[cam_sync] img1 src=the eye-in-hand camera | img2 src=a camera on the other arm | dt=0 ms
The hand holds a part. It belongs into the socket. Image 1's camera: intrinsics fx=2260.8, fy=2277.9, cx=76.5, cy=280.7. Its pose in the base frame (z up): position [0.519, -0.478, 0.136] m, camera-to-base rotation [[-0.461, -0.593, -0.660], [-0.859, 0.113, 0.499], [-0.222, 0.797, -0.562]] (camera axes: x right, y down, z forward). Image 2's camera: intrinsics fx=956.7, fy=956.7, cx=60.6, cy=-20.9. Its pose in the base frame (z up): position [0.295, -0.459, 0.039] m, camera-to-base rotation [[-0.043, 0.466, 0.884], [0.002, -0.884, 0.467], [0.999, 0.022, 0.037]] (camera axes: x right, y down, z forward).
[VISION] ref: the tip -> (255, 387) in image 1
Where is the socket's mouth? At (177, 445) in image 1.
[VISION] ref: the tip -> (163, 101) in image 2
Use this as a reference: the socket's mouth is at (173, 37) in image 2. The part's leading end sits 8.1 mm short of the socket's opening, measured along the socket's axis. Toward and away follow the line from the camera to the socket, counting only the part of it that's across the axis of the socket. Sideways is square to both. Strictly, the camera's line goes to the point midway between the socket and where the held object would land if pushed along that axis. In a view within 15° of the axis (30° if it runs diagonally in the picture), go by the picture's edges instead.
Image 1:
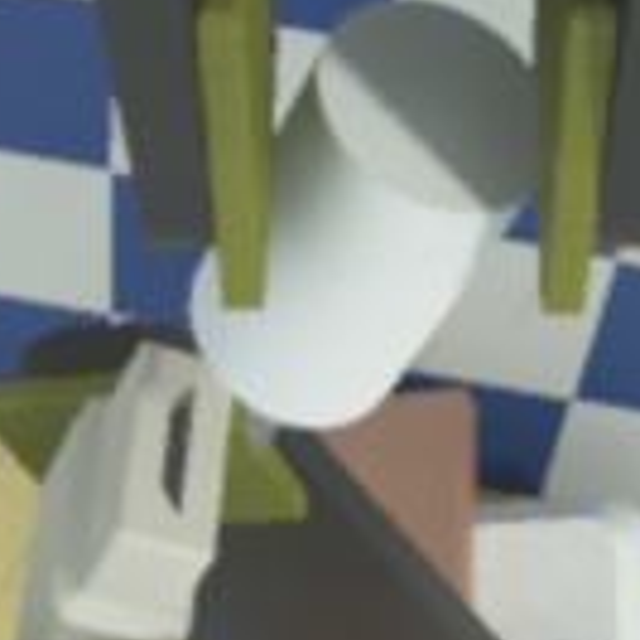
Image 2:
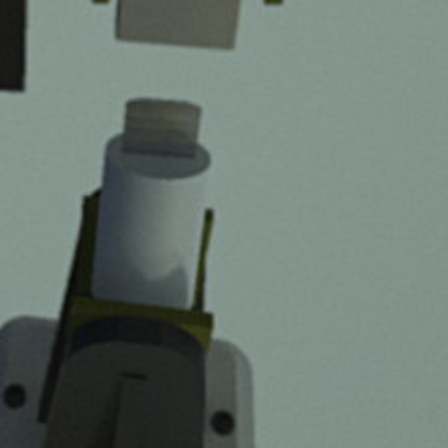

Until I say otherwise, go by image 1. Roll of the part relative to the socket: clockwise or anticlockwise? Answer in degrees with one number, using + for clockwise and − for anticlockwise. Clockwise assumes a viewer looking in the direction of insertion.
+0.3
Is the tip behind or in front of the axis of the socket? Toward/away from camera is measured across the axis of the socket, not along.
behind
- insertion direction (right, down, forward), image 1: [-0.26, 0.54, 0.80]
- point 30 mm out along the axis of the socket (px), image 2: (150, 232)
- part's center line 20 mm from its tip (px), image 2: (149, 231)
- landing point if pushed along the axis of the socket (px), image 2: (170, 45)
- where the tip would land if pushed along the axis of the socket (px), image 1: (216, 449)
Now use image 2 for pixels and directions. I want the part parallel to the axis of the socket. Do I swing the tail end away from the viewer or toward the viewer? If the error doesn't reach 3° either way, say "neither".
neither
